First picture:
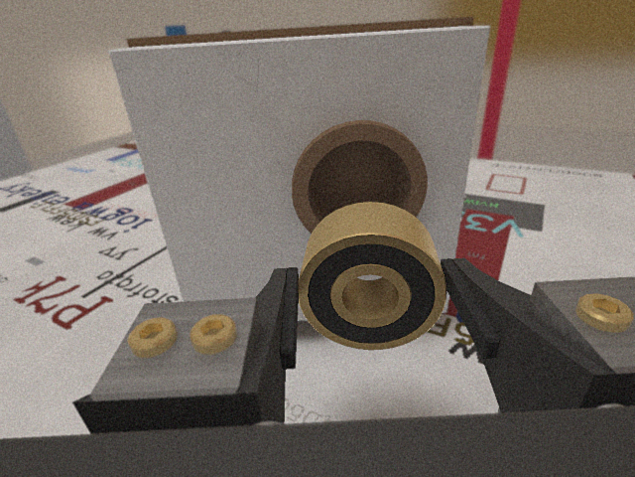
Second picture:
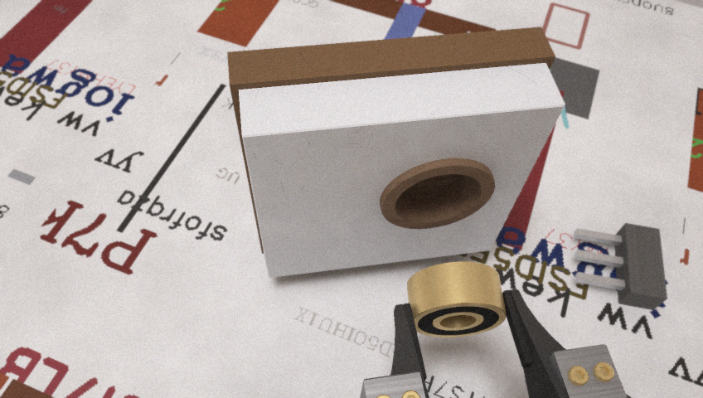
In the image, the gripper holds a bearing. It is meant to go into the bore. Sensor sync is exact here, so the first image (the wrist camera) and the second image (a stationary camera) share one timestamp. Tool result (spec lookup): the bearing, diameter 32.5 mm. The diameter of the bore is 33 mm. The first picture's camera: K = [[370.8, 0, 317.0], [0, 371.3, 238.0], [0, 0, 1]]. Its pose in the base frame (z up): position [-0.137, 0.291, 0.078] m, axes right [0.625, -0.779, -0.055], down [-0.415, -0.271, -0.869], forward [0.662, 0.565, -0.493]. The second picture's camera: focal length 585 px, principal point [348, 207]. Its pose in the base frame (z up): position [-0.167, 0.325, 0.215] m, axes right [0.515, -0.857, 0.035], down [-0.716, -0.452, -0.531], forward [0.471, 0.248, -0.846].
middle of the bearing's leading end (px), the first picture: [369, 260]
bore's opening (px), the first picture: [359, 192]
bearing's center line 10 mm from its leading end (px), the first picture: [369, 284]
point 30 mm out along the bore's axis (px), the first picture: [373, 238]
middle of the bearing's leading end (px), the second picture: [452, 282]
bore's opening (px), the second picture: [438, 199]
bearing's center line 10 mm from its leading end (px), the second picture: [456, 308]
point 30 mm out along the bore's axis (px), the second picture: [458, 271]
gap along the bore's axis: 31.2 mm
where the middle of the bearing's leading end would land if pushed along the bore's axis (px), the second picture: [432, 208]
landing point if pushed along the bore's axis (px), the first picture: [355, 208]
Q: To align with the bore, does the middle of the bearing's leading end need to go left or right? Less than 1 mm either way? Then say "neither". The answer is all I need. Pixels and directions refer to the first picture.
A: right
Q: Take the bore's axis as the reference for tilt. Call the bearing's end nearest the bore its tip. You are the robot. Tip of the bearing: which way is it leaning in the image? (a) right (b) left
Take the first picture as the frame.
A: a
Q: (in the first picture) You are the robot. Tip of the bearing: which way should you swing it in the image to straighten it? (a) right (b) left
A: b
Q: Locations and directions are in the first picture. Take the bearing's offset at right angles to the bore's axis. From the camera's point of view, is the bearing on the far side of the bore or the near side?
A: The far side
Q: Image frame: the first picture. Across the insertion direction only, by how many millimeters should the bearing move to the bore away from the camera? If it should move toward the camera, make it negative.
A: -5.2 mm
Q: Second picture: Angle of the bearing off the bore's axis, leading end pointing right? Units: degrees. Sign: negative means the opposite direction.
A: +6.8
